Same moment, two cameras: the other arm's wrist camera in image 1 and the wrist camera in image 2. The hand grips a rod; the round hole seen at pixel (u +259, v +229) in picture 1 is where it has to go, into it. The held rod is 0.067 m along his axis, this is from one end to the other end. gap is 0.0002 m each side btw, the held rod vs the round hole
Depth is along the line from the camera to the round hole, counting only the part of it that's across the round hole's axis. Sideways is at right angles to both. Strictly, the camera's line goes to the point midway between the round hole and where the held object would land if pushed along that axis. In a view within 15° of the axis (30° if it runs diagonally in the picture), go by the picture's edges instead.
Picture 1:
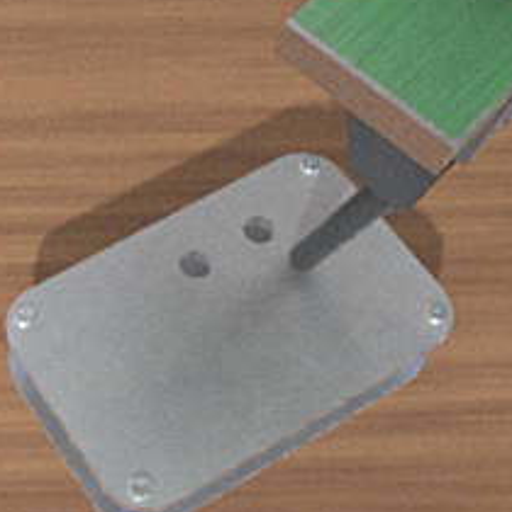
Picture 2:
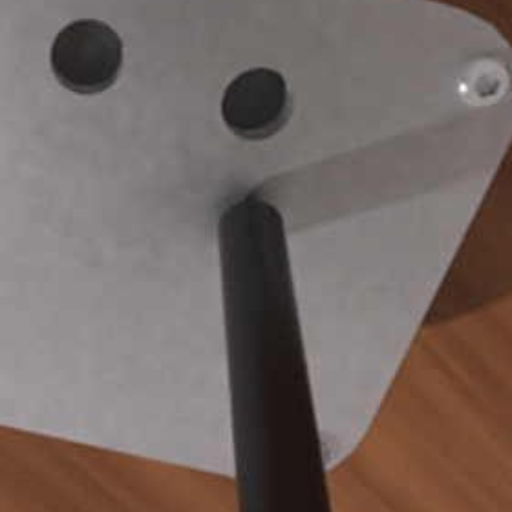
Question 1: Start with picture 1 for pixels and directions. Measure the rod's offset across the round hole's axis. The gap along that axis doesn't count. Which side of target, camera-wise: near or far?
Near.
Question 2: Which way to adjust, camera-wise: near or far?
Far.
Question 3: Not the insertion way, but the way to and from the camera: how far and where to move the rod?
4.3 mm farther from the camera
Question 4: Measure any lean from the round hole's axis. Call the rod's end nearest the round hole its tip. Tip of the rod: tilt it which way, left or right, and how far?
12° to the right
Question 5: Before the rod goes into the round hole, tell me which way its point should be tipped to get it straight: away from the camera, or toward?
Toward
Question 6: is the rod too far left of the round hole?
no
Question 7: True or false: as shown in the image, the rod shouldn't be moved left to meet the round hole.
False
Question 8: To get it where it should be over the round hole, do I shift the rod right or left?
left
